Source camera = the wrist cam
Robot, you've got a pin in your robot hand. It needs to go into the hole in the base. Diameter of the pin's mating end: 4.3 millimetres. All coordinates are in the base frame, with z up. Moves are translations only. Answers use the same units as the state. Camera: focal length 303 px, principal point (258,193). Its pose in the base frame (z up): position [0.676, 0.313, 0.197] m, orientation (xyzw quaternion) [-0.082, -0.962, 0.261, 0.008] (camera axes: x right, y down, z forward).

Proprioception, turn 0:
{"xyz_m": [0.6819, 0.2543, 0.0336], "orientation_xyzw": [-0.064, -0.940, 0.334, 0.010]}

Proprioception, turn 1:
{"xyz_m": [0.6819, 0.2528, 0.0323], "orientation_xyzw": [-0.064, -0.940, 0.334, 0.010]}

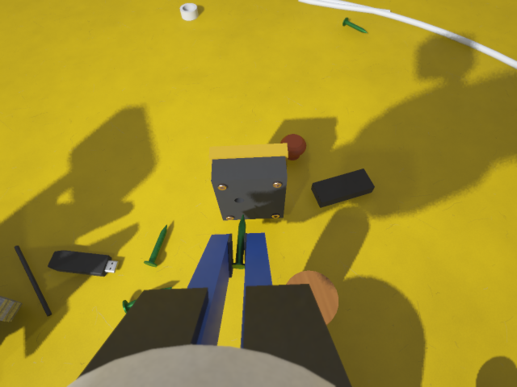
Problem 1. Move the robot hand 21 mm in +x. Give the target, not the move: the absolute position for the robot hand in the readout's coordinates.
[0.7029, 0.2528, 0.0323]
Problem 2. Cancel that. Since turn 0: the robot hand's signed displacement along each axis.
[0.0000, -0.0015, -0.0013]
